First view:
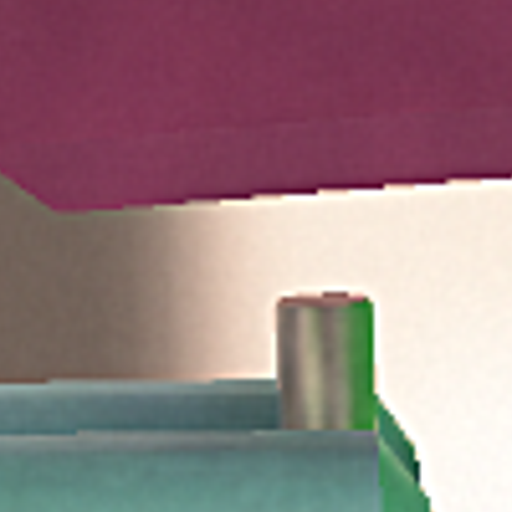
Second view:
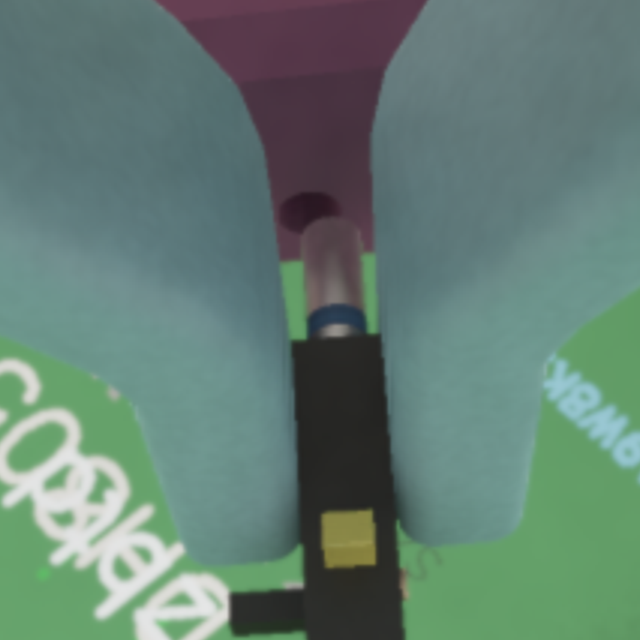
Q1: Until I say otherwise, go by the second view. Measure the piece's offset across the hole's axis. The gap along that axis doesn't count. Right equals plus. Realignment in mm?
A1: -1 mm
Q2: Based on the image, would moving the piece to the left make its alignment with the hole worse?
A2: No
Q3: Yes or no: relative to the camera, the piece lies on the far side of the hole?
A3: No
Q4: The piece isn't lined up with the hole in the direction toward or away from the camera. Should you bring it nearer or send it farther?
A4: Farther
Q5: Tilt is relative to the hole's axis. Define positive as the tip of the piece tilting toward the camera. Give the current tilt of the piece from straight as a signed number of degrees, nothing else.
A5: -2
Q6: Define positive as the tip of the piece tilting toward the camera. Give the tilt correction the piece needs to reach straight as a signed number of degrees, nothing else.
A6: 2
